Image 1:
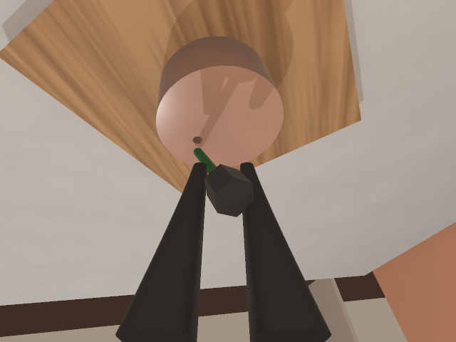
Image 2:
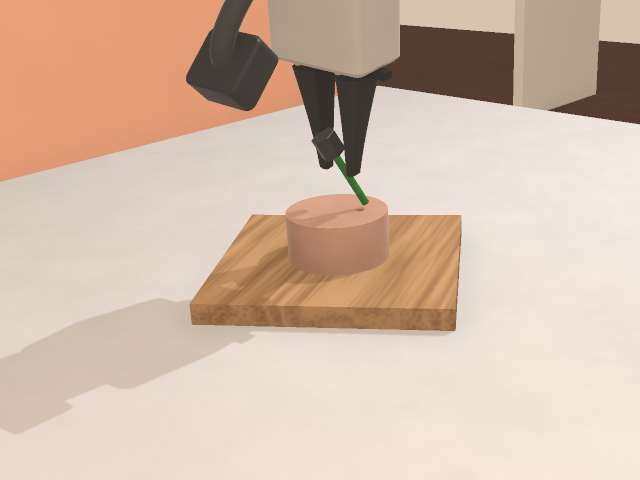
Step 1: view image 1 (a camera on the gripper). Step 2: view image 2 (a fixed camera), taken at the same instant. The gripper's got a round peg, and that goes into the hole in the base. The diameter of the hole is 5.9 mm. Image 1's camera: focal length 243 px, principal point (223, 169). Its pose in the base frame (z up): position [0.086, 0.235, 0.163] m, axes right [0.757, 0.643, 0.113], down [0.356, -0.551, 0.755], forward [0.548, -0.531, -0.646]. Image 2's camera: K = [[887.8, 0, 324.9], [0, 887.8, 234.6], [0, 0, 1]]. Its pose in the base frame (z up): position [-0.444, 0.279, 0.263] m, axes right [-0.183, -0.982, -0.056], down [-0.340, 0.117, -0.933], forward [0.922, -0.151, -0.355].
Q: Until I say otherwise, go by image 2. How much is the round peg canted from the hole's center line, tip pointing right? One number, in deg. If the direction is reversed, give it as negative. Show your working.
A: Tip at (365, 202)
50 mm back along its center line: (331, 149)
If it were straight, that would be at (362, 135)
The difference has a component of 31.7 px left
At about 1.43 px/mm, that's 31.7 / 1.43 = 22.2 mm
Its tail end leans asin(22.2 / 50) = 26° that way, so its tip points right
Final answer: 26

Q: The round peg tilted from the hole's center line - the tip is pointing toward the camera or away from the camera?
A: away

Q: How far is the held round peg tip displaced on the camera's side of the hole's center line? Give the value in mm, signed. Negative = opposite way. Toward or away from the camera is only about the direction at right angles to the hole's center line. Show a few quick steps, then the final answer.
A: Image 2: tip at (365, 202), hole at (359, 210)
Image 1: tip at (197, 151), hole at (197, 140)
Let g be the gap along the axis, d the offset away from image 2's camera, and s the offset to the right in image 2
s ≈ 4.3 mm
In image 2 it looks 5.0 mm out along the axis: 0.94 g + 0.33 d = 5.0
In image 1 it looks -0.3 mm across the axis (right is positive): 0.64 d - 0.77 s = -0.3
Solving: g = 3.7 mm, d = 4.7 mm
Final answer: -4.7

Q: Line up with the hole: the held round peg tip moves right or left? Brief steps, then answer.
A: Tip at (365, 202), hole at (359, 210)
Gap along the axis ≈ 3.7 mm
Pushed straight in, it lands at (365, 207)
Its miss has a component of 6.0 px right
Scale that way ≈ 1.38 px/mm
Offset = 6.0 / 1.38 = 4.3 mm
Final answer: left
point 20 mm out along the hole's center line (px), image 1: (199, 164)
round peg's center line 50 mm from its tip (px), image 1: (224, 185)
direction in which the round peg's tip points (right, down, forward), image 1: [-0.33, -0.36, 0.87]
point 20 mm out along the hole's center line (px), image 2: (358, 183)
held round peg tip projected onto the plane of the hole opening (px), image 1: (197, 147)

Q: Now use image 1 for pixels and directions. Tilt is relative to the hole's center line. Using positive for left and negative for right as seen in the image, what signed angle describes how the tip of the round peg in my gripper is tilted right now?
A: 13°

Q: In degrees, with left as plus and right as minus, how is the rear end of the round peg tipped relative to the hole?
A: -13°

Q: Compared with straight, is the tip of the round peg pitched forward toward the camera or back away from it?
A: The tip is pitched back away from the camera.
